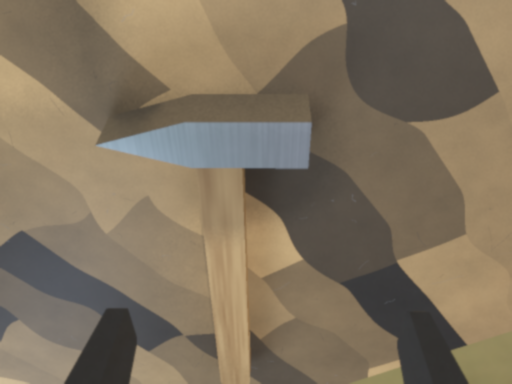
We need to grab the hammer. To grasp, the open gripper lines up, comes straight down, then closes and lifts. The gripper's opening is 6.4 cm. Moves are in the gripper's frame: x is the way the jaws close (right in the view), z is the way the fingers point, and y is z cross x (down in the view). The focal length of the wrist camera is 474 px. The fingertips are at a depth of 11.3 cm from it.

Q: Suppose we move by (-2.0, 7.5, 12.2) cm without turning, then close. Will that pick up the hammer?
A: Yes
